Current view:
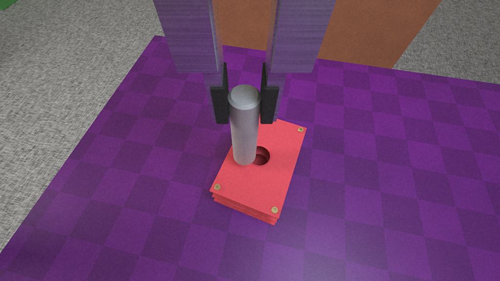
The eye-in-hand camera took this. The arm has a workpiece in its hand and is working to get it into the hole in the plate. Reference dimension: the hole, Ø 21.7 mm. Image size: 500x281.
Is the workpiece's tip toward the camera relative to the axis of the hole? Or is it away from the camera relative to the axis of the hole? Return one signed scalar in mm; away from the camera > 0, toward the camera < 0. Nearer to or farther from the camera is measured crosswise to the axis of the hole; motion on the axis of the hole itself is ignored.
-6.0

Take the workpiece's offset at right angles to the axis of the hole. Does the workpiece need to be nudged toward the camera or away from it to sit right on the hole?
Away from it
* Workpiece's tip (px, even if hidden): (244, 156)
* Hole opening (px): (259, 155)
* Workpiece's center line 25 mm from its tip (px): (244, 142)
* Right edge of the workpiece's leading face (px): (253, 156)
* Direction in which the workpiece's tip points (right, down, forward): [0.00, 0.51, 0.86]
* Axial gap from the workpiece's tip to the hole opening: 7.6 mm
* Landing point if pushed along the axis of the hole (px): (244, 159)
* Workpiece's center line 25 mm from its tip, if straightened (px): (244, 142)
